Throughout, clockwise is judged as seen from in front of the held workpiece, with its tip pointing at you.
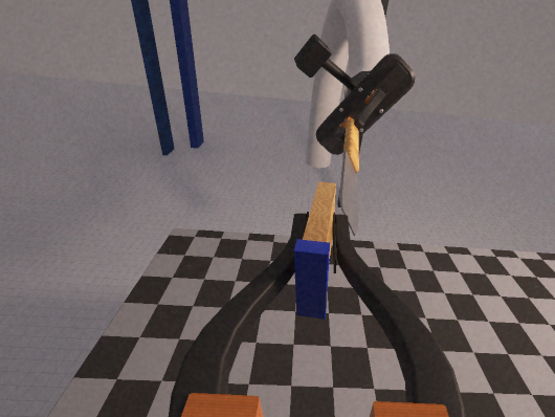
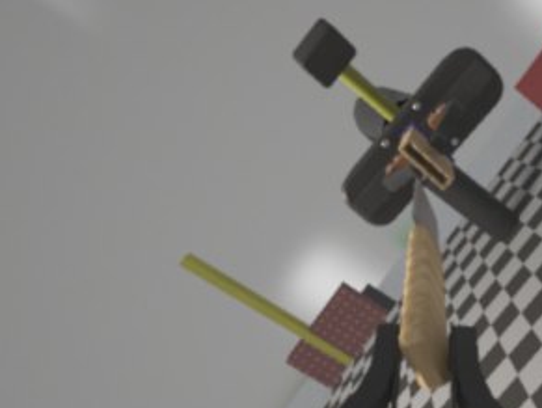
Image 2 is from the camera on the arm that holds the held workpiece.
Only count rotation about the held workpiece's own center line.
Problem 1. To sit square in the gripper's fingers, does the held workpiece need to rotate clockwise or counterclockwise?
counterclockwise
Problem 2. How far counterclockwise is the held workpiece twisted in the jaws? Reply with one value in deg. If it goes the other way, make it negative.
-25.1
